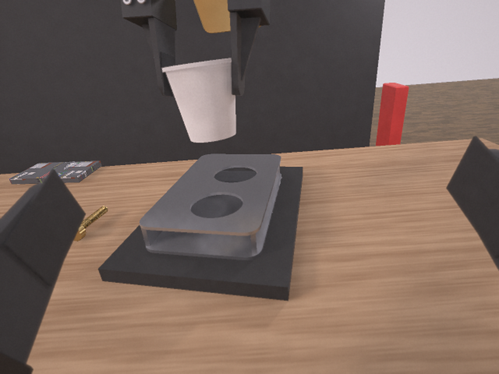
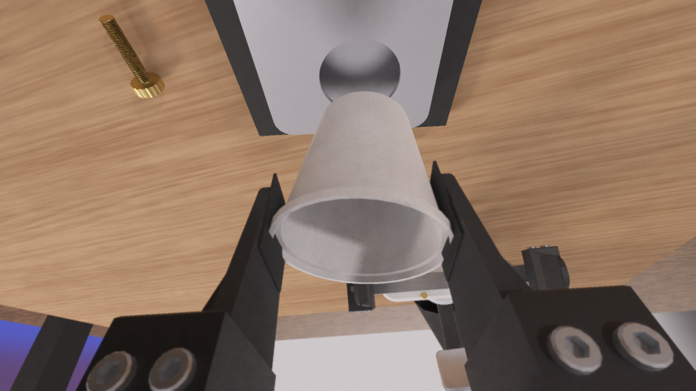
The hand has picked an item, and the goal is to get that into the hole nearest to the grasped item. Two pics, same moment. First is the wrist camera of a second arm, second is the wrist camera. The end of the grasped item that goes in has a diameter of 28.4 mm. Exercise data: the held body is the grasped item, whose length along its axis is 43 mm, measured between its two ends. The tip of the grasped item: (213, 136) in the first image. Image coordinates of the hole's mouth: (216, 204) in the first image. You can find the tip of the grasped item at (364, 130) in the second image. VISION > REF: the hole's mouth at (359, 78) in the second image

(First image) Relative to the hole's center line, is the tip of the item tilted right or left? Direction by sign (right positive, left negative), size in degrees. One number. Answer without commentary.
3

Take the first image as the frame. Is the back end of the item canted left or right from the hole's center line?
left

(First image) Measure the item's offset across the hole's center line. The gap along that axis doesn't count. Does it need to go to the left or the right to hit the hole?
left

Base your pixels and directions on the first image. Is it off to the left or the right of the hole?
right

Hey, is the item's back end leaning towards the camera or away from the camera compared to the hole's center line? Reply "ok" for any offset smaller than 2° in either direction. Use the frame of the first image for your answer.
away

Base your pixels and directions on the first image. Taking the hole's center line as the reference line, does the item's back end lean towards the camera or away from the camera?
away

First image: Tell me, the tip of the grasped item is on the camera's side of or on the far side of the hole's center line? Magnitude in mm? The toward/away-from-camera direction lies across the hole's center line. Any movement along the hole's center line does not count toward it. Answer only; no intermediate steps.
far side, 10.1 mm

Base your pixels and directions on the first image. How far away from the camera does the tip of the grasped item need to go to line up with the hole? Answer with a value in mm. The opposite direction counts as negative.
-10.1
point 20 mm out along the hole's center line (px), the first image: (212, 176)
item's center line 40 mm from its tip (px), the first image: (200, 67)
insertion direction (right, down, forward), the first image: [0.07, 0.90, 0.44]
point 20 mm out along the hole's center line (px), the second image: (362, 110)
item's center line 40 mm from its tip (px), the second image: (360, 240)
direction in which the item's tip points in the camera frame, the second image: [0.06, -0.81, 0.59]
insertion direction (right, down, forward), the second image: [-0.02, -0.83, 0.55]
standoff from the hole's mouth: 42.3 mm
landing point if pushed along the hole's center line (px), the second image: (358, 55)
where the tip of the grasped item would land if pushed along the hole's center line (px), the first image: (220, 196)
